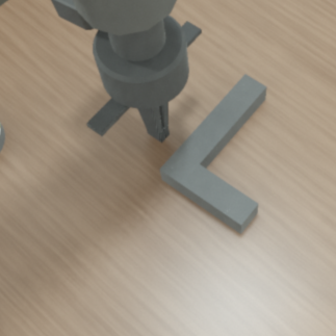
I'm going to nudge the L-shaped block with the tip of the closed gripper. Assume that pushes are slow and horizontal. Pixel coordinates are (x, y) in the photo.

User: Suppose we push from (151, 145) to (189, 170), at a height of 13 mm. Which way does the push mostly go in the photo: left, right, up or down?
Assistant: right

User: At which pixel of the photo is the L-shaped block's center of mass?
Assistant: (216, 154)

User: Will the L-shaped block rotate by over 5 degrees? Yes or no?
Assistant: Yes
